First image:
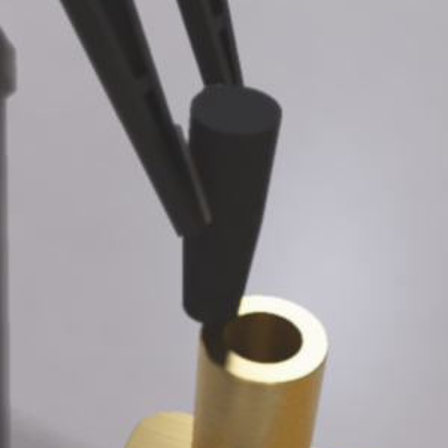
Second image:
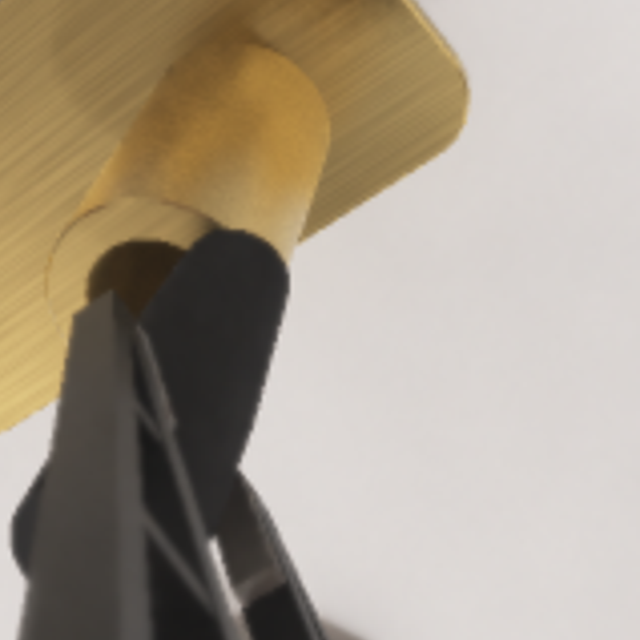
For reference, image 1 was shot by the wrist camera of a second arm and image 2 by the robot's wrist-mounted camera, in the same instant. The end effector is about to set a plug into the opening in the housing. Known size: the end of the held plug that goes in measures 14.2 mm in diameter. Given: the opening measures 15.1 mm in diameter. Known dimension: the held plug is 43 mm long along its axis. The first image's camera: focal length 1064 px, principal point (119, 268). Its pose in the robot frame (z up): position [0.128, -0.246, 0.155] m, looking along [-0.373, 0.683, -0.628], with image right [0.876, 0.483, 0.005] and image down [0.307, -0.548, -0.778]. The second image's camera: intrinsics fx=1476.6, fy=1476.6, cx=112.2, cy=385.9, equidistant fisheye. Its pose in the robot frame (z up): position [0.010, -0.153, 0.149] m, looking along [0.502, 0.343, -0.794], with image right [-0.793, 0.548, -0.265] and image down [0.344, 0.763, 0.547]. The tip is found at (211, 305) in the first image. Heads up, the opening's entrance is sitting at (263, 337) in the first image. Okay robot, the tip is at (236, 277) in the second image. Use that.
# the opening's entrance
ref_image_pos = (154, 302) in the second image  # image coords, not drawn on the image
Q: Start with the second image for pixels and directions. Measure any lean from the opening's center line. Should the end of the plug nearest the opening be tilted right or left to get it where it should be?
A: left
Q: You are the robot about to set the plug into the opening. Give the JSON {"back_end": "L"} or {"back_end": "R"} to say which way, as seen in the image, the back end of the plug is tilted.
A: {"back_end": "L"}
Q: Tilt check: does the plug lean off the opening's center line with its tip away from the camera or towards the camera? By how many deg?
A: 2° towards
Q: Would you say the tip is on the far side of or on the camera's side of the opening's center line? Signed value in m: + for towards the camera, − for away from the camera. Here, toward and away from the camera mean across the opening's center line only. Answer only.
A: 0.0088
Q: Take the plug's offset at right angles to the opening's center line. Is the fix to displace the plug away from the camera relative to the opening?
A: Yes
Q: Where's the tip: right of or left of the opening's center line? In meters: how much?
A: 0.0066 m right
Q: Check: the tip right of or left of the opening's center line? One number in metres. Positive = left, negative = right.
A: -0.0066
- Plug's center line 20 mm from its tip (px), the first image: (221, 222)
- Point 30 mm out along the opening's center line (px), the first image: (279, 205)
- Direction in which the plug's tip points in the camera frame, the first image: [-0.04, 0.76, 0.65]
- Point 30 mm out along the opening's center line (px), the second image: (72, 473)
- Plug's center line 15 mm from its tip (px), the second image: (197, 358)
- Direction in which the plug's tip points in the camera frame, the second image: [0.30, -0.55, 0.78]
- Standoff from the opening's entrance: 0.0031 m
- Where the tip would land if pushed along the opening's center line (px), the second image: (242, 262)
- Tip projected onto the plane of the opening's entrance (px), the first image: (210, 317)
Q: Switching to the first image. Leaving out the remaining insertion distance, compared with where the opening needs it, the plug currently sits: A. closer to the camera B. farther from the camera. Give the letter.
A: B
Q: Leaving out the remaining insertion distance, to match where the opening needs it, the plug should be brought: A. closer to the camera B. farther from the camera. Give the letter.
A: A
